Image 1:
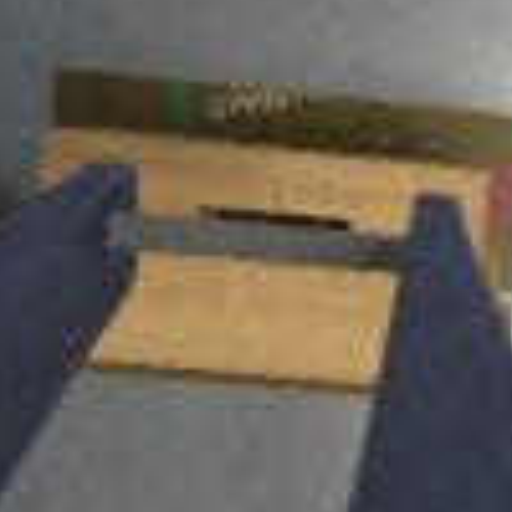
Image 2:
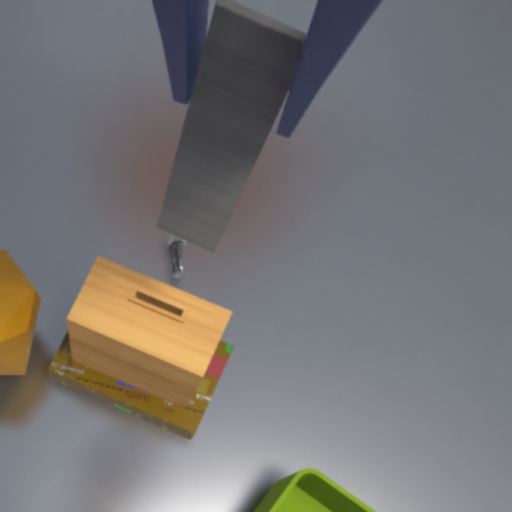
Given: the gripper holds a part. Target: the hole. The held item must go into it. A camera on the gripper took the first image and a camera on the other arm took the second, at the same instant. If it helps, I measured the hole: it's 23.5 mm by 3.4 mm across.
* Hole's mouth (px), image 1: [273, 223]
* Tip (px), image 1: [279, 236]
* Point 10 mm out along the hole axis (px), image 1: [267, 227]
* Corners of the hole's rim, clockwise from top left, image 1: [198, 205], [350, 220], [348, 241], [196, 226]
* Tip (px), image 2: [186, 237]
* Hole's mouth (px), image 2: [158, 303]
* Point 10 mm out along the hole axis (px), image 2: [161, 290]
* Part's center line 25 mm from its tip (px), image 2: [207, 178]
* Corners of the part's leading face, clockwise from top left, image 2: [159, 221], [216, 247], [213, 253], [156, 227]
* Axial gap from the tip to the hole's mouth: 43.1 mm
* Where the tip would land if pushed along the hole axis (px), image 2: [169, 304]
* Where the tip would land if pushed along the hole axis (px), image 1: [304, 215]

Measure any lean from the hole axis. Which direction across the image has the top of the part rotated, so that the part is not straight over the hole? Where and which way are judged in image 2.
Right

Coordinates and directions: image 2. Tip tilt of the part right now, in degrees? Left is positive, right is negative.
+4°

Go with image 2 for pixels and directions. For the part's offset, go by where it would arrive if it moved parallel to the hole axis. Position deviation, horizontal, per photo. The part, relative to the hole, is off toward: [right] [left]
Right

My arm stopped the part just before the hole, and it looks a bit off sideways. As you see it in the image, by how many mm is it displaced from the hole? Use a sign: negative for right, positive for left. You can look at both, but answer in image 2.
-4.8 mm

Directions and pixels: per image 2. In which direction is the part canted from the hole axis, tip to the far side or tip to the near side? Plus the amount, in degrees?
3 degrees to the near side
